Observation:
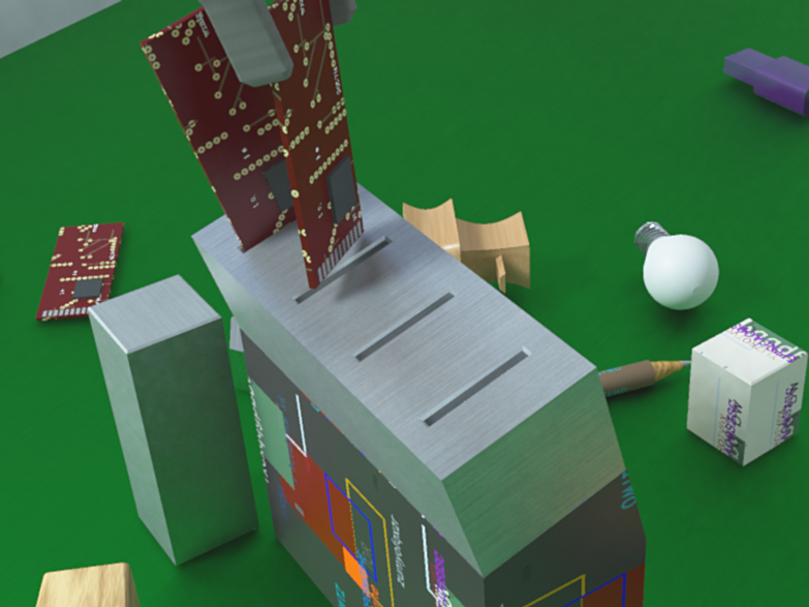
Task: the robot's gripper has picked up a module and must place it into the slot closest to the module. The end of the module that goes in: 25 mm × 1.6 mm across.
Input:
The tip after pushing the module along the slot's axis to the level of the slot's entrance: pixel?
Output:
(342, 269)
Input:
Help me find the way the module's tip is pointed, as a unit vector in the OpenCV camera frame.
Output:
[0.07, 0.79, 0.61]
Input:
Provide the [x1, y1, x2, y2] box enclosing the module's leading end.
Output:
[309, 231, 364, 290]
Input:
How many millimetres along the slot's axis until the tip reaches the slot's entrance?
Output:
3.2 mm
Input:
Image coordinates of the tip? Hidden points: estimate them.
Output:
(337, 259)
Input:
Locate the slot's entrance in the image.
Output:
(341, 269)
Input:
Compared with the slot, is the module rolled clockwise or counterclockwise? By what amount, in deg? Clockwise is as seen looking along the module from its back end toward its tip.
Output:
33.7 degrees counterclockwise
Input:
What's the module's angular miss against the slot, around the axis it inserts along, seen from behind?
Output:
33.7 degrees counterclockwise
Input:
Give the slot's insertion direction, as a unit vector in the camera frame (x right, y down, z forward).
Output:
[0.25, 0.68, 0.69]
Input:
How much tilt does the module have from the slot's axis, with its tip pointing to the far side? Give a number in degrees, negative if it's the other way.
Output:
-4.3
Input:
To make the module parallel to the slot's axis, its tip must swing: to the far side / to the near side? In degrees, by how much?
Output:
4.3 degrees to the far side
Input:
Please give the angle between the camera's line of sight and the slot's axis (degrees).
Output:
52.2
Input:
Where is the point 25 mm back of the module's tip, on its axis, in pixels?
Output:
(321, 163)
